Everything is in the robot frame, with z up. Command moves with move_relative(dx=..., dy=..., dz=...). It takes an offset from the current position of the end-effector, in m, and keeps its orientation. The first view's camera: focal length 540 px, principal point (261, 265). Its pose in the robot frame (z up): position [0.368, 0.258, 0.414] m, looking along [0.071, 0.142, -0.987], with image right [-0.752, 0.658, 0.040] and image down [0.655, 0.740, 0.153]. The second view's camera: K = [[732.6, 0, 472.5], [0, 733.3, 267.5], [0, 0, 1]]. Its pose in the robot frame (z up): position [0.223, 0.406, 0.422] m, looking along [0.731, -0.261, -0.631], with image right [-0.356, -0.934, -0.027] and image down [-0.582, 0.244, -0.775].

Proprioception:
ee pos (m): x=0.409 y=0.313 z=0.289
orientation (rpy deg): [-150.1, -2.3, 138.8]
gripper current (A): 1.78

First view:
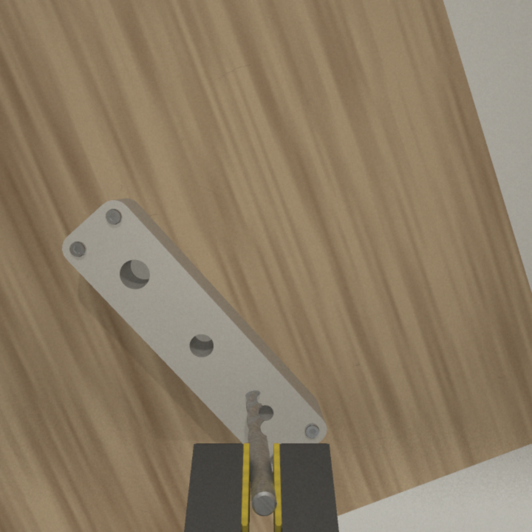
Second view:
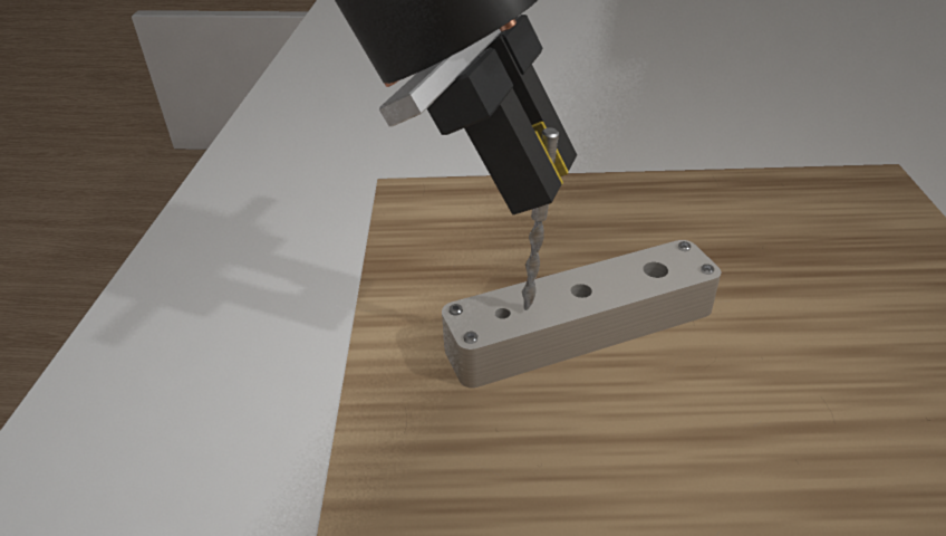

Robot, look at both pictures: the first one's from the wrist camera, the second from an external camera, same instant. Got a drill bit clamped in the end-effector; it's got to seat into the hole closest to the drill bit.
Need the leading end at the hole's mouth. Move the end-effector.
move_relative(dx=0.002, dy=0.009, dz=-0.002)
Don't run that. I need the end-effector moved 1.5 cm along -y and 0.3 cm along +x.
move_relative(dx=0.003, dy=-0.015, dz=0.000)
